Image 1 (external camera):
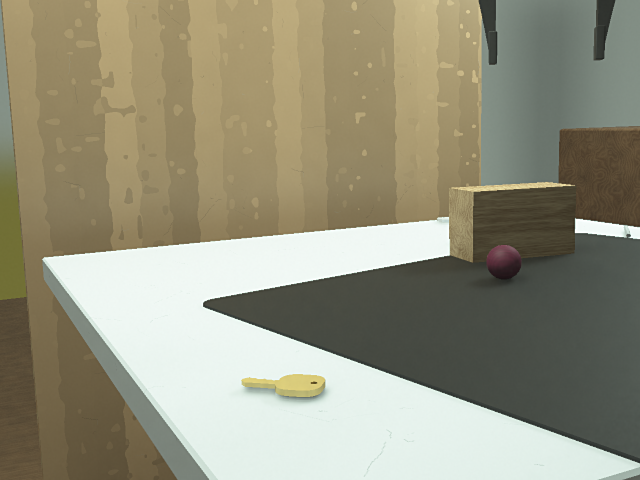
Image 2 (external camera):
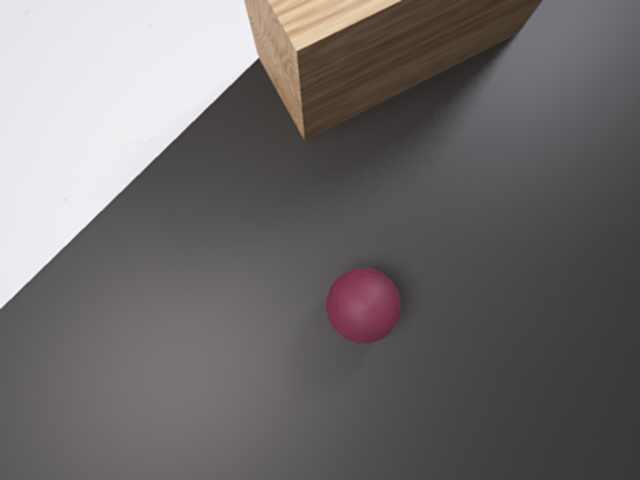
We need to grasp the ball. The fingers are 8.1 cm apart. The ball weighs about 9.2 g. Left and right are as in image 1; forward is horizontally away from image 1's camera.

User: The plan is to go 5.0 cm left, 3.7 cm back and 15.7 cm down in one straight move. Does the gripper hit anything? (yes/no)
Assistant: no
